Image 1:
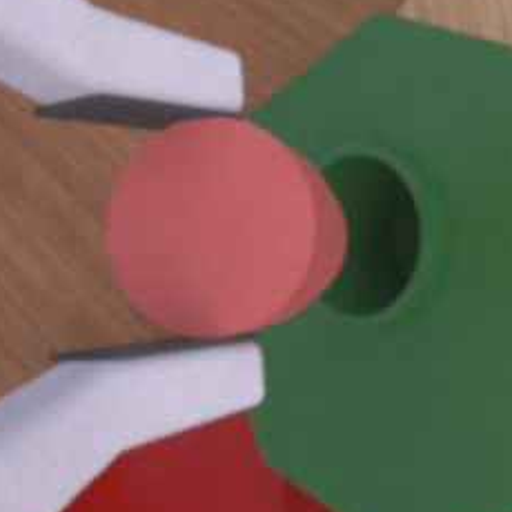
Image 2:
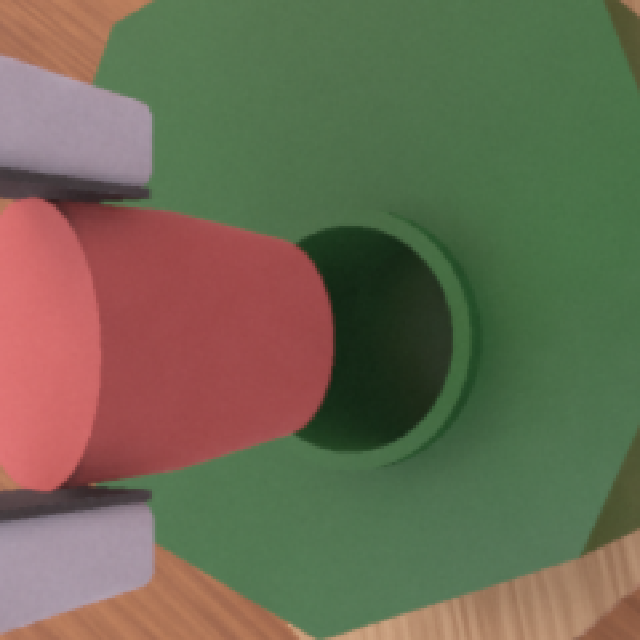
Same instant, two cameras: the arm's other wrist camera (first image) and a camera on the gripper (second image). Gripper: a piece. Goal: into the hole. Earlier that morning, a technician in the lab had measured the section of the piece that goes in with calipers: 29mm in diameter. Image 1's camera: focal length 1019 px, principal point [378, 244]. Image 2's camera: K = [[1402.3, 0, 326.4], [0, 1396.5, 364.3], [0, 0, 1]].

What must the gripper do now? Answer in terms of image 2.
Tilt the piece's back end 26 degrees nearer to the camera, pivoting on its leading end. Then guide it straight in.
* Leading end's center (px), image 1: [279, 238]
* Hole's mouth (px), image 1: [355, 235]
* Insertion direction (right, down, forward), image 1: [0.63, -0.02, 0.78]
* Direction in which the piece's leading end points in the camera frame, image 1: [0.22, 0.04, 0.97]
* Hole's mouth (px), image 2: [346, 339]
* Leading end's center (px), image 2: [272, 337]
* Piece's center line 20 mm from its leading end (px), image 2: [121, 342]
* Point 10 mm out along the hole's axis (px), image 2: [311, 339]
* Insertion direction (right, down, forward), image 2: [0.45, -0.01, 0.89]
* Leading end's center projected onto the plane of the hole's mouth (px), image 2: [346, 338]
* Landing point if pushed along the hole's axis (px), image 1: [355, 236]

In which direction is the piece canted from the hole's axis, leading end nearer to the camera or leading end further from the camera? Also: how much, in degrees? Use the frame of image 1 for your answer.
Further, 26 degrees

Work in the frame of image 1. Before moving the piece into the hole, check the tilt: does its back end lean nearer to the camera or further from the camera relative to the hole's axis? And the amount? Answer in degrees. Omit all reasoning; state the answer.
Nearer, 26 degrees
